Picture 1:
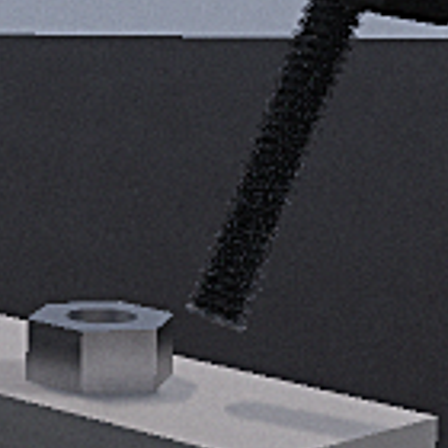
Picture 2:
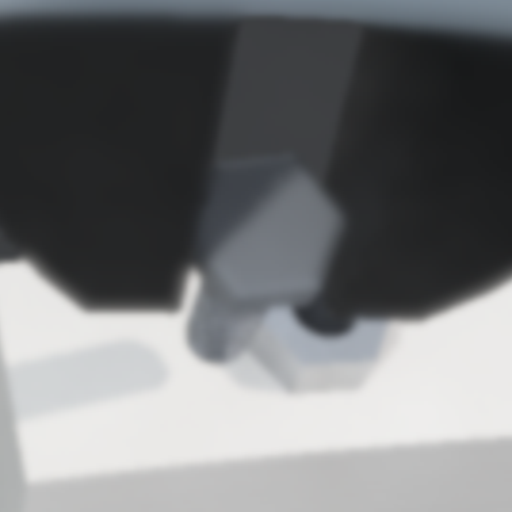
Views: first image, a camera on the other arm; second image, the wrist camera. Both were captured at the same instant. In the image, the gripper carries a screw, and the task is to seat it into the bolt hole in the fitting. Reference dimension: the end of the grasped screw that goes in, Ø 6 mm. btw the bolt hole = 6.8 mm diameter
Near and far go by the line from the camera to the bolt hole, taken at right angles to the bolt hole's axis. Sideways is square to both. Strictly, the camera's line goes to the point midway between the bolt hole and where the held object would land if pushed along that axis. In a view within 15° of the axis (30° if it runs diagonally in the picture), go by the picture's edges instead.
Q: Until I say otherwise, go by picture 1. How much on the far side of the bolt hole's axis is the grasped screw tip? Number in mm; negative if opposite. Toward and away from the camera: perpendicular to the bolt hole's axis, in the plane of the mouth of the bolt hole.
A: -5.7
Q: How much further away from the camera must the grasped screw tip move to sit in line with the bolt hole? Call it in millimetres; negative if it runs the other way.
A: 5.7
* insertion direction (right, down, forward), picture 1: [-0.03, 1.00, 0.02]
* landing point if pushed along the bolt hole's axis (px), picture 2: (214, 341)
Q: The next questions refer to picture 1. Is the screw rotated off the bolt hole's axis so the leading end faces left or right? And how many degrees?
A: left, 20°
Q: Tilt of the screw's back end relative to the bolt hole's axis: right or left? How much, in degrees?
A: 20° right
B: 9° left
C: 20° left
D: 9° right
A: A
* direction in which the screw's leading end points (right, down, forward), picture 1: [-0.37, 0.92, -0.12]
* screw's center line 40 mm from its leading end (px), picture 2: (265, 227)
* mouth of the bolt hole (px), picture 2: (325, 307)
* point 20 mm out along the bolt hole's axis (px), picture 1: (108, 102)
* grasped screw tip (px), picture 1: (213, 320)
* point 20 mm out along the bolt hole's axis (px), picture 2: (381, 185)
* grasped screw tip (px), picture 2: (216, 335)
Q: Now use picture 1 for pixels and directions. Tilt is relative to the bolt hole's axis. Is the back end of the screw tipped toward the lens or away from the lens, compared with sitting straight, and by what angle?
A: Away from the lens, 9°
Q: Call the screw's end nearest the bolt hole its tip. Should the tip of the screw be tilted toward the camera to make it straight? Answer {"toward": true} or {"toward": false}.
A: {"toward": false}
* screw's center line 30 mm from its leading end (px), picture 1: (332, 14)
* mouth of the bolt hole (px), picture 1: (101, 316)
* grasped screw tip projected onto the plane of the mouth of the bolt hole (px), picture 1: (213, 332)
